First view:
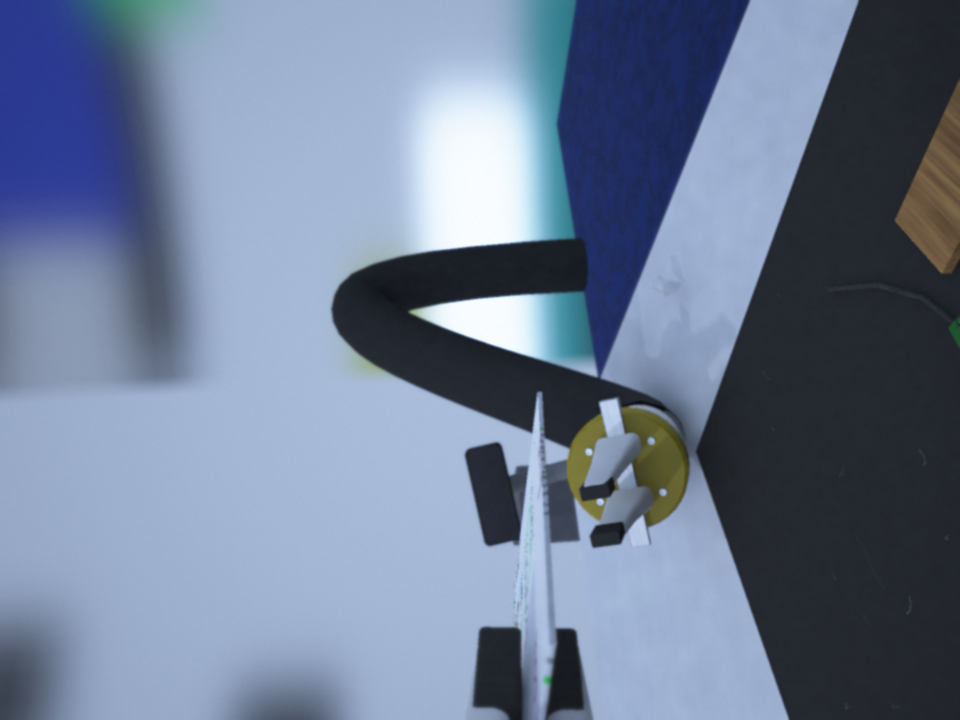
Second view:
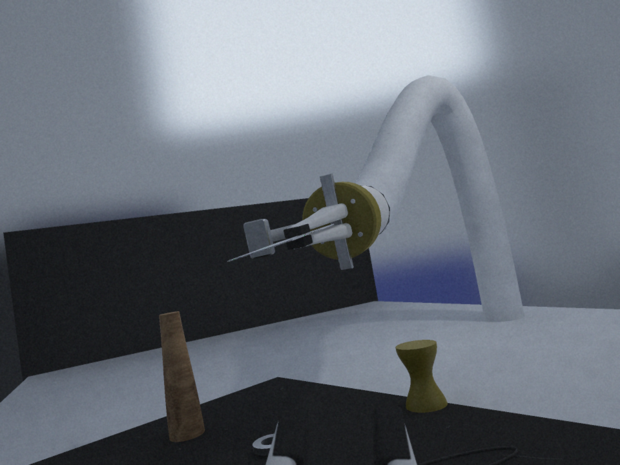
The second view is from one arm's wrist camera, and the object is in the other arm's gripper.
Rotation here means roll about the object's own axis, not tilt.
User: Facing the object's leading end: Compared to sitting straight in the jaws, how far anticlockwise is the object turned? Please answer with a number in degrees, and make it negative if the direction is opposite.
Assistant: 6
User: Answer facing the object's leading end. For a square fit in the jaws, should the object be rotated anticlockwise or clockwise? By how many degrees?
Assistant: clockwise, 6°
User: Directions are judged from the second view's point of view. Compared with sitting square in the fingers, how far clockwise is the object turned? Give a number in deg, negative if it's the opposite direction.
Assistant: -6
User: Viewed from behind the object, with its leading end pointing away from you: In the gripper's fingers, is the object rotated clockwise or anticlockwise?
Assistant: clockwise
